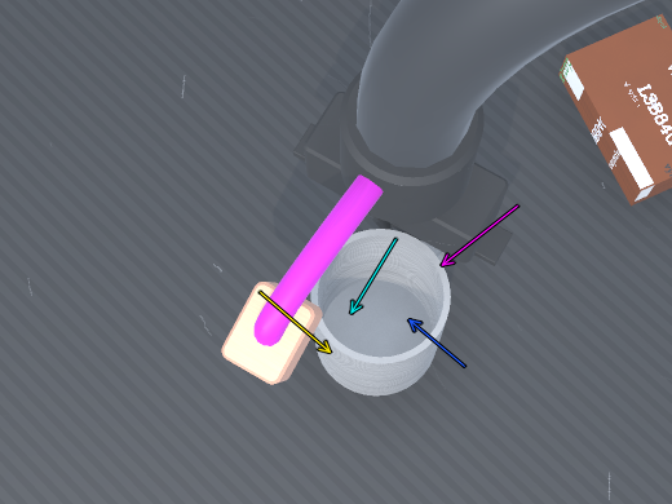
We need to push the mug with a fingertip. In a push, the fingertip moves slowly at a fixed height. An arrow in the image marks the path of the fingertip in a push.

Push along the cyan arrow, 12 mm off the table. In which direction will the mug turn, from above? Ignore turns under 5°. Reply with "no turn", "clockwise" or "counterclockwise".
counterclockwise
